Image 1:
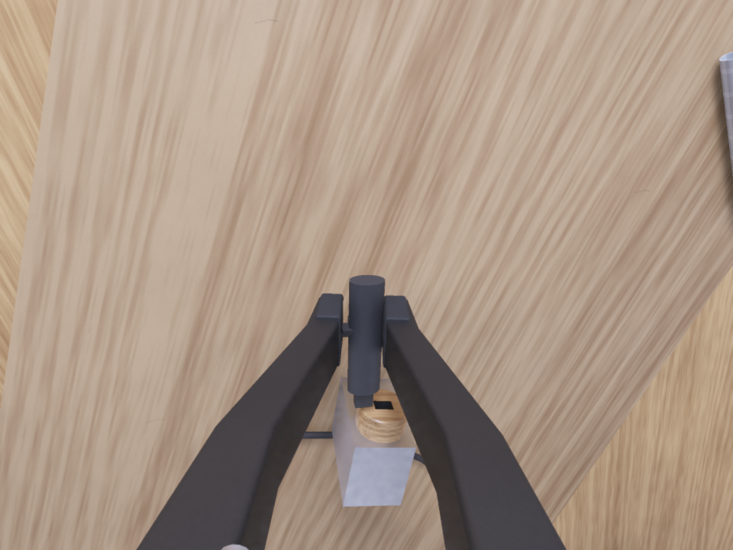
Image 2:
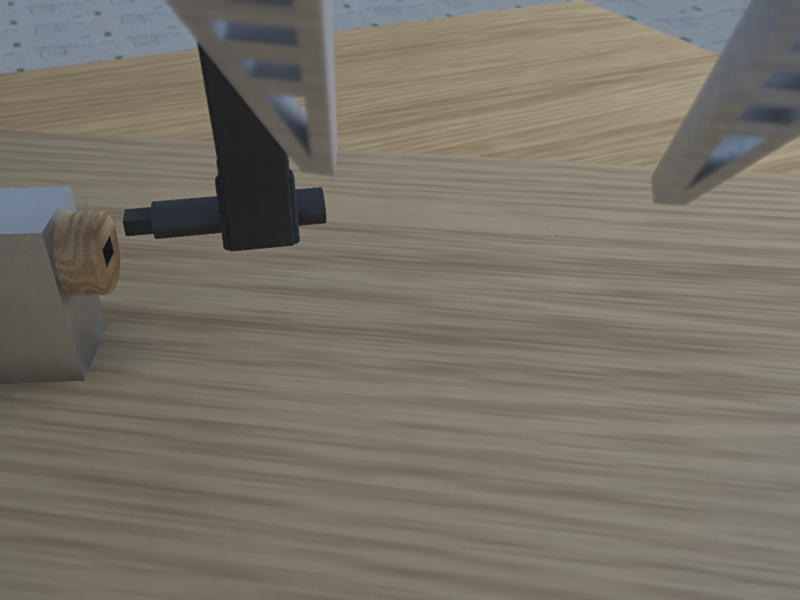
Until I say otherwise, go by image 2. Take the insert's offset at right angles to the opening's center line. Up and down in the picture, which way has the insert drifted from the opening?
Up

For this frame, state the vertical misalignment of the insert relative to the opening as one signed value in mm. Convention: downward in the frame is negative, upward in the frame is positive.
+7.4 mm

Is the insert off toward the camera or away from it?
away

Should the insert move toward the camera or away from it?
toward

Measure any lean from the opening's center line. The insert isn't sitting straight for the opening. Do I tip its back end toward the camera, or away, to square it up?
Toward

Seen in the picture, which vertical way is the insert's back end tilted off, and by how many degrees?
Up, 3°

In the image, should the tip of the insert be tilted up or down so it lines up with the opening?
up
